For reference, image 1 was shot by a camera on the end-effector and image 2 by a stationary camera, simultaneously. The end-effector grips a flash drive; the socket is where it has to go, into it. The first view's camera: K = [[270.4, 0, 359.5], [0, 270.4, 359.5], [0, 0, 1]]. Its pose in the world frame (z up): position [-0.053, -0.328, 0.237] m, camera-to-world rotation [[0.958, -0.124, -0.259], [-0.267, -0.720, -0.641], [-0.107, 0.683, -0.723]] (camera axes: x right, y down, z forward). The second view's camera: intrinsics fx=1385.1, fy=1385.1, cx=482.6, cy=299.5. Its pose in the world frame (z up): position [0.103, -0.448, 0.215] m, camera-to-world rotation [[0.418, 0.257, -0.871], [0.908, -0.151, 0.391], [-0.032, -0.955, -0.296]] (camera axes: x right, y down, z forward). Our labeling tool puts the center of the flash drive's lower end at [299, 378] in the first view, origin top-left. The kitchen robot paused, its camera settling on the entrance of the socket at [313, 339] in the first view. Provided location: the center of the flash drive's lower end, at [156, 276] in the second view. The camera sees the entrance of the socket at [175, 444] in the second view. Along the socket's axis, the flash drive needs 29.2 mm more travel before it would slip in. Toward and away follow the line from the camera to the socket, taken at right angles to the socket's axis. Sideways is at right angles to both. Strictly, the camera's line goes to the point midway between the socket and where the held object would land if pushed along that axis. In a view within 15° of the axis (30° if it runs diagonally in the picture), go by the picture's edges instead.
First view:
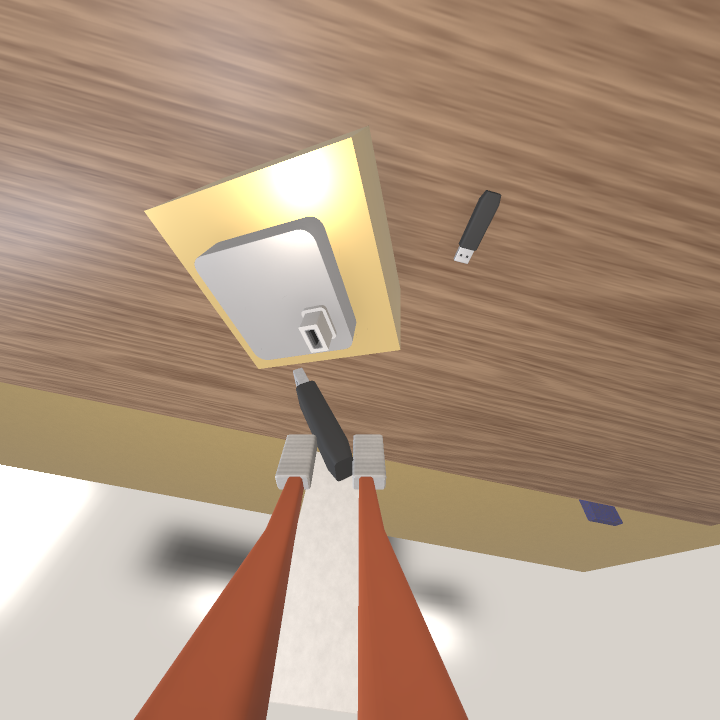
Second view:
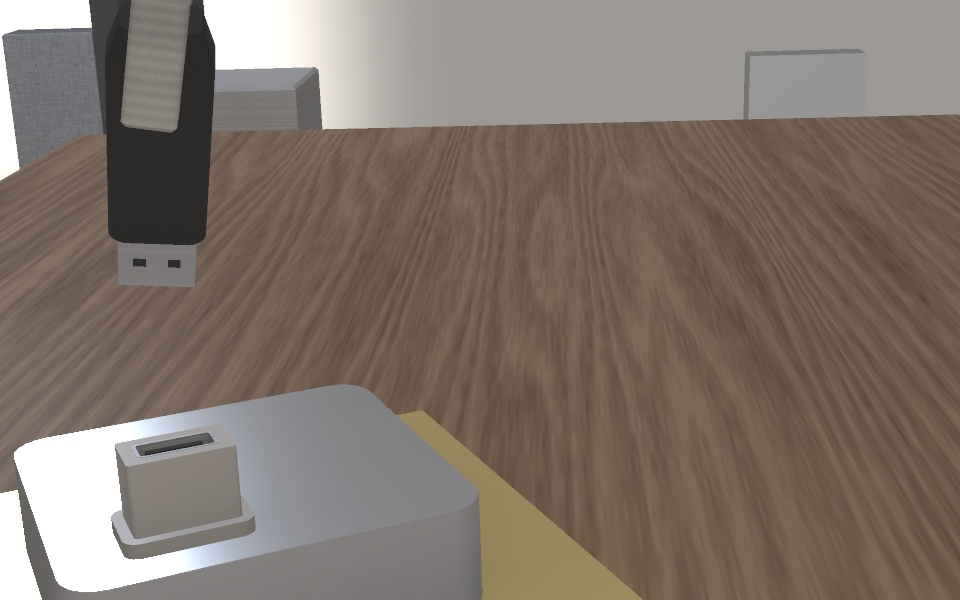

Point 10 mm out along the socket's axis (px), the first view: [309, 351]

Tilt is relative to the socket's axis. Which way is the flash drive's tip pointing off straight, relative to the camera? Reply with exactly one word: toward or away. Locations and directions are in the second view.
away

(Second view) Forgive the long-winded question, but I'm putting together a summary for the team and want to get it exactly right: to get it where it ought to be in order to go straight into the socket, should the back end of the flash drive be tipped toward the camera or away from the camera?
Away

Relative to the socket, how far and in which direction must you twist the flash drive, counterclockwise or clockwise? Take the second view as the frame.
Twist it 15° counterclockwise.

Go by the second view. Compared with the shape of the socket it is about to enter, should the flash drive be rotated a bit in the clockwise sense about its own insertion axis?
No
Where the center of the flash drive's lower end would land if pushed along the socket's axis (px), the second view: [174, 444]
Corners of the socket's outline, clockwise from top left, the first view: [305, 331], [313, 329], [322, 347], [314, 348]
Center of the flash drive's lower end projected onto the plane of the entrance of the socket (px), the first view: [313, 339]
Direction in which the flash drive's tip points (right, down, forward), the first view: [-0.45, -0.51, 0.73]
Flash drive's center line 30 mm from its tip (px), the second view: [159, 139]
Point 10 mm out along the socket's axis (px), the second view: [169, 388]
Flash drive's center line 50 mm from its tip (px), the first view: [342, 464]
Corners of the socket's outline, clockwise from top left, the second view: [134, 446], [208, 432], [215, 442], [140, 457]

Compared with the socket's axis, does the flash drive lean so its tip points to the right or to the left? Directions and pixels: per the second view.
Left

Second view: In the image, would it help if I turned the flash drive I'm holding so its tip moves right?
Yes

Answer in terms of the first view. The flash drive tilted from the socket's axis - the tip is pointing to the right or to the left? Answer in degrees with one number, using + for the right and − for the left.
-27

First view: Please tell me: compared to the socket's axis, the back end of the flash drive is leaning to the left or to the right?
Right

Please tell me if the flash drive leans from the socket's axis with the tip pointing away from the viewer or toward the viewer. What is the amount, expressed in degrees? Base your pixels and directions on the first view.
Away, 21 degrees
